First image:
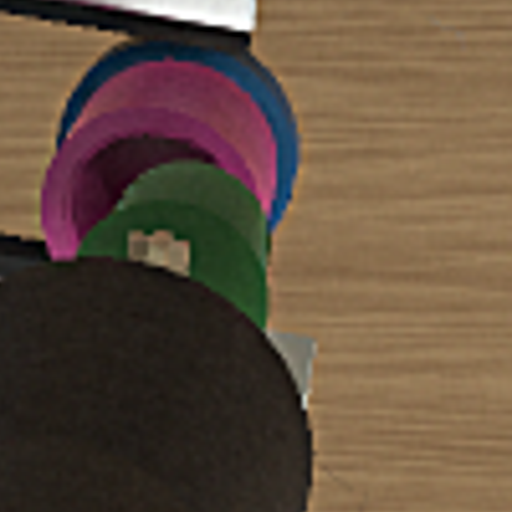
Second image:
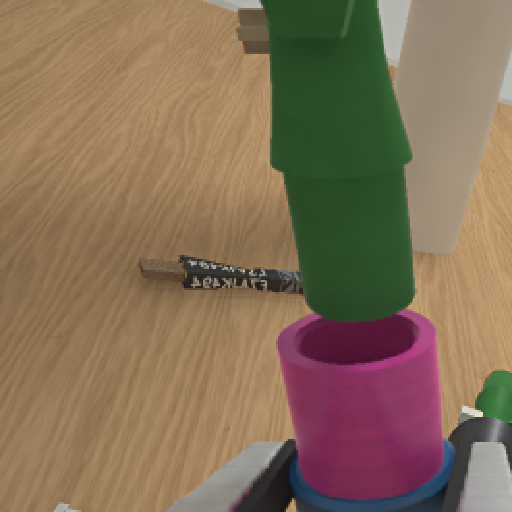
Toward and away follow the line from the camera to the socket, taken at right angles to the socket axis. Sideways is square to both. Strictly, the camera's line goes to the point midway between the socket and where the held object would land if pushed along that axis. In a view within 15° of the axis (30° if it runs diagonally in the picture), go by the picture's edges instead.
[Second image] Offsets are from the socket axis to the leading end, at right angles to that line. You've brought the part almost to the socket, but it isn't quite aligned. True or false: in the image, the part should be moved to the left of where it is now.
True
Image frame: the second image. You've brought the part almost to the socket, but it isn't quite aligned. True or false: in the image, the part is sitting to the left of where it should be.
False
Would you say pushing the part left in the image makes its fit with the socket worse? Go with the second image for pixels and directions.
No
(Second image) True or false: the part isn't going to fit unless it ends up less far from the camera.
True
